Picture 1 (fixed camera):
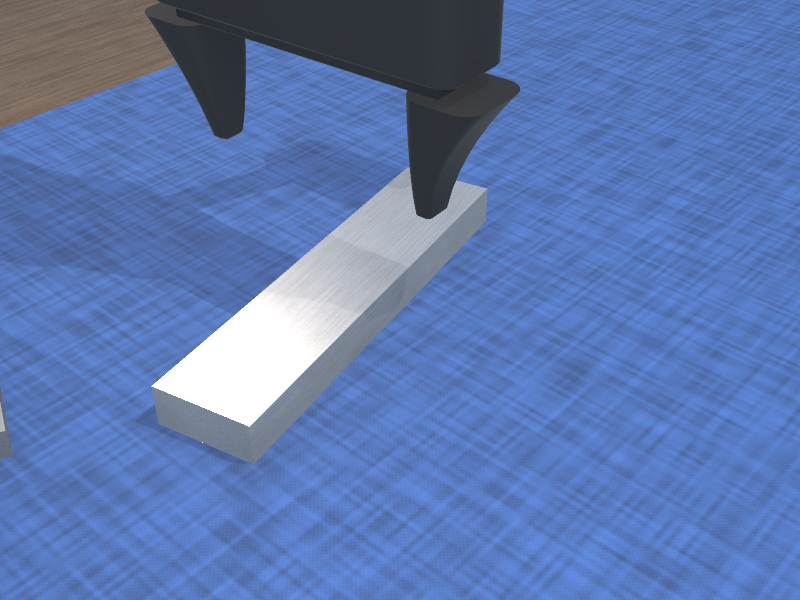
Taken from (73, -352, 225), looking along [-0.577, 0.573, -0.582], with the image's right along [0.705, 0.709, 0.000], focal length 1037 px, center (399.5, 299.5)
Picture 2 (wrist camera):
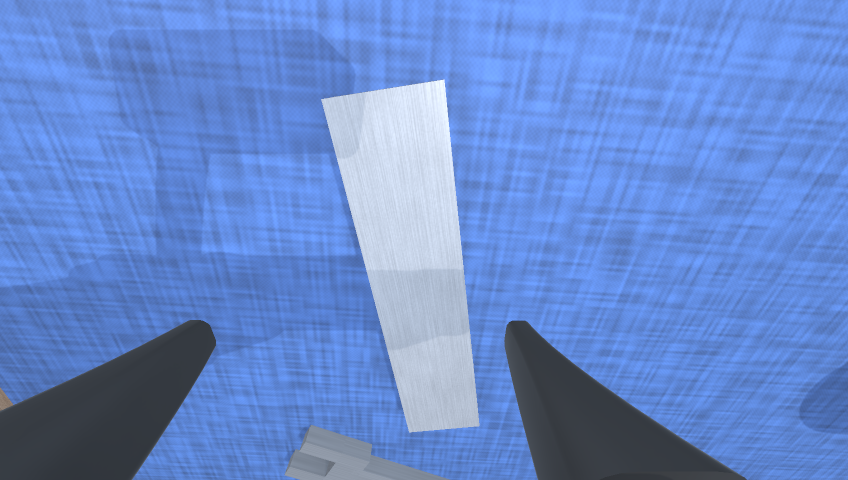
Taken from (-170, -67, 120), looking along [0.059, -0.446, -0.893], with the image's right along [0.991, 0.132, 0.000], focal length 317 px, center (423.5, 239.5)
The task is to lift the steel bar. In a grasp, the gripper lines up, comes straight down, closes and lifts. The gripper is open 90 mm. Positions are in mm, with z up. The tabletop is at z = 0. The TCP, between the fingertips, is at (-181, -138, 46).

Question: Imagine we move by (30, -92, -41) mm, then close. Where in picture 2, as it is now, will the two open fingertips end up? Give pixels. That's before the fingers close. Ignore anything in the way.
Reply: (339, 410) and (500, 410)

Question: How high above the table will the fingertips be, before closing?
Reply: 5 mm

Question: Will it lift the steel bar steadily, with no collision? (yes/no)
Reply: no

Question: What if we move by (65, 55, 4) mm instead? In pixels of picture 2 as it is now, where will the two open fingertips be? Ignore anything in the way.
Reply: (454, 194) and (843, 195)
